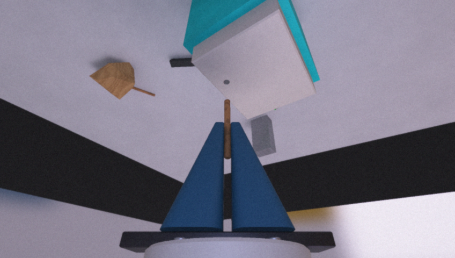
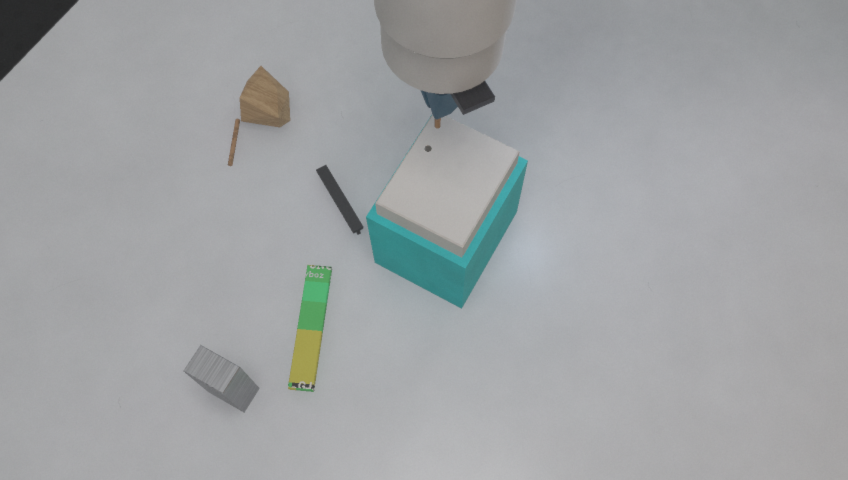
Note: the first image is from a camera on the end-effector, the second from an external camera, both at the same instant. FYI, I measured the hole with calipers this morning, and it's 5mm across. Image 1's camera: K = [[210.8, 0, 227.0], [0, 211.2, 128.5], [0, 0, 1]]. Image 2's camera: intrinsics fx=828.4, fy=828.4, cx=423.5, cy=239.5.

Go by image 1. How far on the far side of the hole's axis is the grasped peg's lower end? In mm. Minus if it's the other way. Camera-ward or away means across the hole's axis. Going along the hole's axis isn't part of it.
-7.2
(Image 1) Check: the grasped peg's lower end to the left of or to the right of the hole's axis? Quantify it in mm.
right, 0.6 mm
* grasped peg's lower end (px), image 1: (227, 100)
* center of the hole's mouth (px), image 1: (226, 82)
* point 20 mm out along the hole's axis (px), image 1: (226, 101)
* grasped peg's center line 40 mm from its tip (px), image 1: (227, 151)
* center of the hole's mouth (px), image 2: (427, 148)
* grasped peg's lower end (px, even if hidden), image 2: (437, 126)
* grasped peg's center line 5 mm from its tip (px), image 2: (437, 122)
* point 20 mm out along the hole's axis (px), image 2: (427, 134)
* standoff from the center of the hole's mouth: 25.8 mm
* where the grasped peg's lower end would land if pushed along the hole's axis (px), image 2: (437, 145)
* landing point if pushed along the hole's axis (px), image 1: (227, 75)
